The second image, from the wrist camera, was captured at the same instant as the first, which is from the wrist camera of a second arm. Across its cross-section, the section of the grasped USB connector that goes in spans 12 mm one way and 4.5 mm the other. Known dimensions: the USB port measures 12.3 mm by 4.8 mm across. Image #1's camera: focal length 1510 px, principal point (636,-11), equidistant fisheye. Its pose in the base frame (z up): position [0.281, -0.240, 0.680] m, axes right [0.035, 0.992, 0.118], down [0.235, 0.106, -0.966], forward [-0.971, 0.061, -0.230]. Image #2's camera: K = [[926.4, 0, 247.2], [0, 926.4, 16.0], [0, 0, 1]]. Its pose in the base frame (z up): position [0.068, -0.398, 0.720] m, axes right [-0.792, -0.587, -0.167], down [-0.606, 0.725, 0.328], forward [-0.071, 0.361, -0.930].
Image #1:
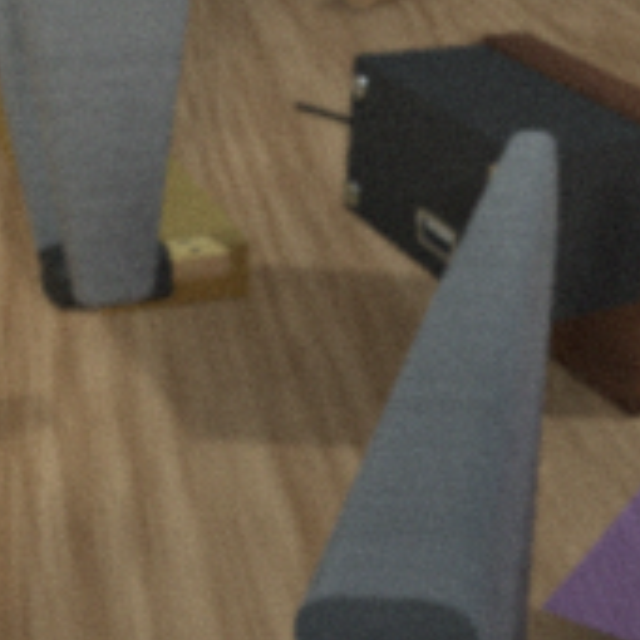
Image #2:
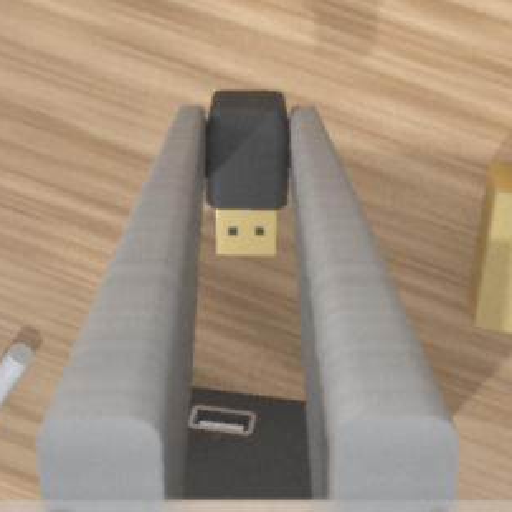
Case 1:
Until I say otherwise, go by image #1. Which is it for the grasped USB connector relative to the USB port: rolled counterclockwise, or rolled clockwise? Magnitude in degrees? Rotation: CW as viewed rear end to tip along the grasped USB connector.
Counterclockwise, 9.6 degrees
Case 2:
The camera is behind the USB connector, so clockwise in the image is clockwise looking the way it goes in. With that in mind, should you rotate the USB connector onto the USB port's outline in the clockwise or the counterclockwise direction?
Rotate it in the clockwise direction.
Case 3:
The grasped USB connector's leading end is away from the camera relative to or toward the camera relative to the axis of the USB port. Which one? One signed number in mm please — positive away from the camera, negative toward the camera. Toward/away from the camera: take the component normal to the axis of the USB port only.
4
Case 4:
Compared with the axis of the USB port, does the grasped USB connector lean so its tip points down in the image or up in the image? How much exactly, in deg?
Up, 0.5 degrees
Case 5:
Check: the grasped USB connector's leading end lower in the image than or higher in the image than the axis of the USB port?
Higher
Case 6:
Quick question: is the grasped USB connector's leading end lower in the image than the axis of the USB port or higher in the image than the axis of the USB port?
Higher
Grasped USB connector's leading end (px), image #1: (218,254)
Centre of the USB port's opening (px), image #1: (436,236)
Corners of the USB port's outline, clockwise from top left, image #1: (421,213), (453,237), (451,259), (419,235)
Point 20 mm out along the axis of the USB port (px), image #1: (347,250)
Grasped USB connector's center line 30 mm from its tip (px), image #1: (66,277)
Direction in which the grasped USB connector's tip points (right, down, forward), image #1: [0.79, -0.06, 0.61]
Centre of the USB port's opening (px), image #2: (222,420)
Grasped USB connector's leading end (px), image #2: (245,249)
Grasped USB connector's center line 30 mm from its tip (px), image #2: (248,114)
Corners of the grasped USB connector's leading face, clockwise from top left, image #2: (216,243), (275,244), (275,256), (215,255)
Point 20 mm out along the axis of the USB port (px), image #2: (221,345)
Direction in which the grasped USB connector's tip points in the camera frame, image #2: [-0.02, 0.95, 0.32]
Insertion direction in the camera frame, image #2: [0.00, 0.94, 0.33]
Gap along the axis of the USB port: 45 mm
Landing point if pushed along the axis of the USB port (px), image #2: (245,425)
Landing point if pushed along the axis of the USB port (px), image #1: (423,223)
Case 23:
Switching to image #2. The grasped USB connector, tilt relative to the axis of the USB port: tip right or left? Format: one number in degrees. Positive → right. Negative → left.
-0.7
